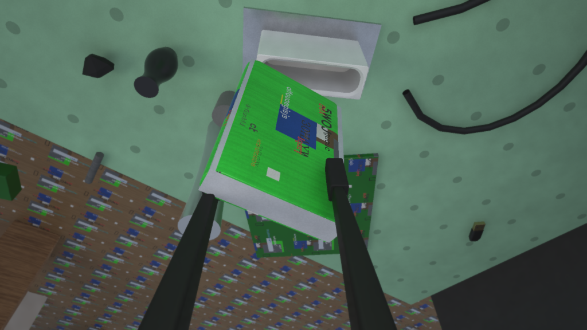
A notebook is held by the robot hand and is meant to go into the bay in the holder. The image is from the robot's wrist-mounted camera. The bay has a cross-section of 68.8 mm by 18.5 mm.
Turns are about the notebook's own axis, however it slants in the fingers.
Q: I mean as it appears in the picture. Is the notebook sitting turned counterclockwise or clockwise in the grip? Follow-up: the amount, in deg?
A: Clockwise, 28.2°
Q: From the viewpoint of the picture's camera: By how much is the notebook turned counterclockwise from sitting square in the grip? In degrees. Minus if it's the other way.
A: -28.2
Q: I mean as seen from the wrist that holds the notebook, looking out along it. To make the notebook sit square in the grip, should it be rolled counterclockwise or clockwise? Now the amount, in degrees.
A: Counterclockwise, 28.2°
